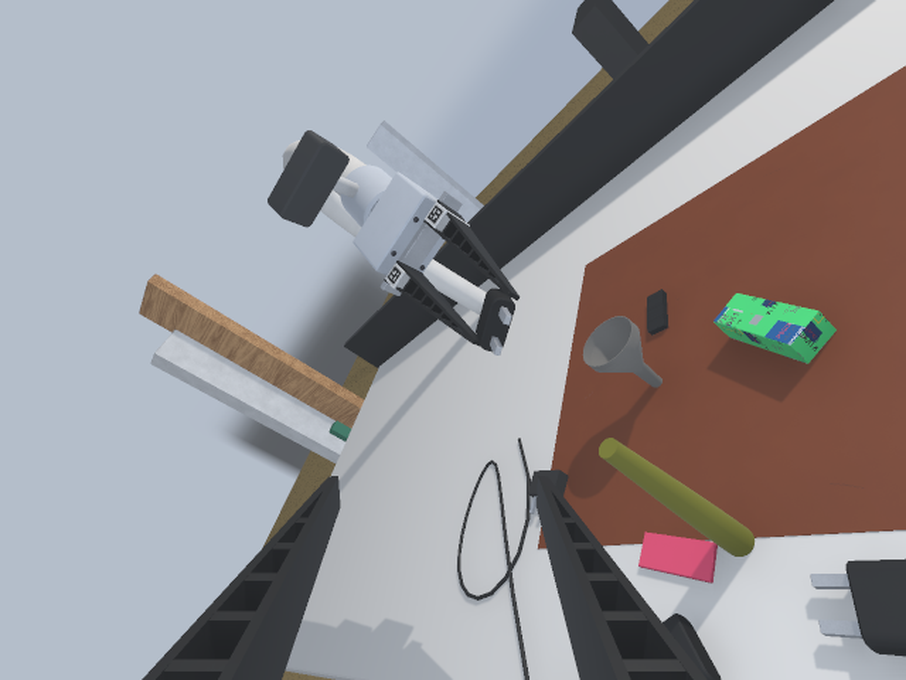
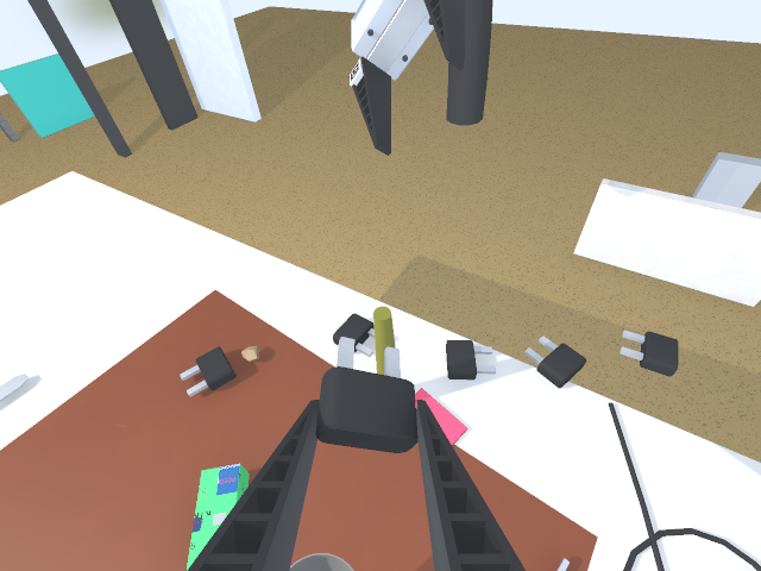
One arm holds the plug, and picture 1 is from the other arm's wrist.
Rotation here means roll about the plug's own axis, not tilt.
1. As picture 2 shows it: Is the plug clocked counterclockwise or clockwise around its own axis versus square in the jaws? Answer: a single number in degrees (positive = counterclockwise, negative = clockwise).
-22
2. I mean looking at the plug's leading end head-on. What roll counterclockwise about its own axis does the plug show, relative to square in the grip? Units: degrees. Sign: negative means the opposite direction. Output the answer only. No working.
22
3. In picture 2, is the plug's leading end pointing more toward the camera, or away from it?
Away
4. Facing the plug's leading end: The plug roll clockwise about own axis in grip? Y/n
No
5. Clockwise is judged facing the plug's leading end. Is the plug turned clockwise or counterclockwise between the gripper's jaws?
Counterclockwise
